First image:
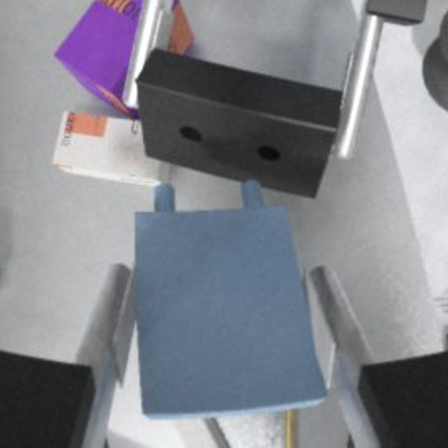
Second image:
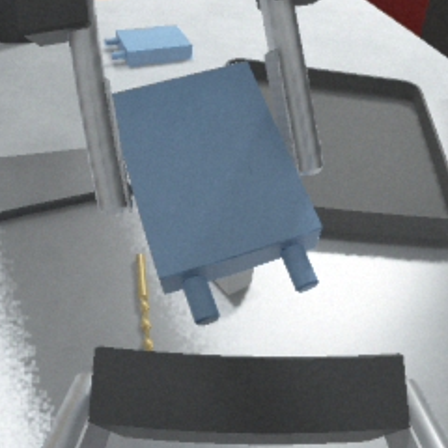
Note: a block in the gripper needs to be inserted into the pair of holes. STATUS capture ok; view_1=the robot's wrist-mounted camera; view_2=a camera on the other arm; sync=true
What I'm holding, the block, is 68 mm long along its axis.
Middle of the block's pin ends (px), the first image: (207, 186)
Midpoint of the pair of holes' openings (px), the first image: (229, 144)
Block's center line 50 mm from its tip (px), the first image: (225, 348)
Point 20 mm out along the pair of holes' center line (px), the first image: (211, 196)
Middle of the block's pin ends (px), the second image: (259, 305)
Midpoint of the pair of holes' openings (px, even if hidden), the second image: (249, 371)
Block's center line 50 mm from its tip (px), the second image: (196, 138)
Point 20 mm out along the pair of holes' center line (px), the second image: (249, 290)
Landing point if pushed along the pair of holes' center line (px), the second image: (259, 372)
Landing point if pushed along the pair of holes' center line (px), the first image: (222, 144)

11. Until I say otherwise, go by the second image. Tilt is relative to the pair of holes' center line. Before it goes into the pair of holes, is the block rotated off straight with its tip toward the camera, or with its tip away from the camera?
It's rotated with its tip away from the camera.

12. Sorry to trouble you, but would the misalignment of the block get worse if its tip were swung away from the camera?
Yes

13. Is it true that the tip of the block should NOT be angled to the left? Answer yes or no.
no

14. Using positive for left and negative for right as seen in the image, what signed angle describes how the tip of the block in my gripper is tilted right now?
-21°

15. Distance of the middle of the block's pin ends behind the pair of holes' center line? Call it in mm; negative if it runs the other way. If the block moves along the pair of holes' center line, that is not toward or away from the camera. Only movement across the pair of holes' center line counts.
1
